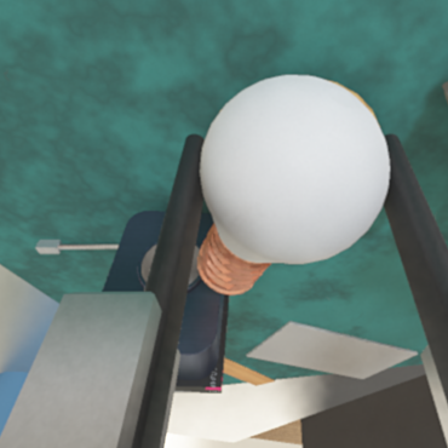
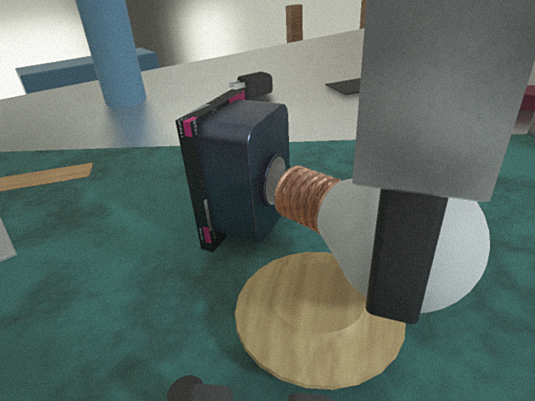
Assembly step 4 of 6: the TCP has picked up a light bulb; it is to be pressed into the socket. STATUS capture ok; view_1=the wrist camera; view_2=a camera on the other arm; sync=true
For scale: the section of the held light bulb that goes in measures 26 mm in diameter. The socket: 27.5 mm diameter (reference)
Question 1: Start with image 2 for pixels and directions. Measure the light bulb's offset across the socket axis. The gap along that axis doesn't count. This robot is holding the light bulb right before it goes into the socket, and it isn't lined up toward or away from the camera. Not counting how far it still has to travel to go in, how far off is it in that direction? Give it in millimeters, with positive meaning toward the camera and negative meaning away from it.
+28.5 mm
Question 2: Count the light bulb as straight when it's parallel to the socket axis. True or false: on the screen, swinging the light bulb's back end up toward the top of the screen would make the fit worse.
False
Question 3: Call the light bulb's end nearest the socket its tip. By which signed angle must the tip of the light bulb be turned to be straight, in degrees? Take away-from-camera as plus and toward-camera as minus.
-17°
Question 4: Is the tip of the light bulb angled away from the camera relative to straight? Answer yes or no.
yes
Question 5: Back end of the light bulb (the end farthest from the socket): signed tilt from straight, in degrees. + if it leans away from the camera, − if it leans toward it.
-17°
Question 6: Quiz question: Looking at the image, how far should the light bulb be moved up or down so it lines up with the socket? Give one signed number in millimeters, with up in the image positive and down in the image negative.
+3.6 mm
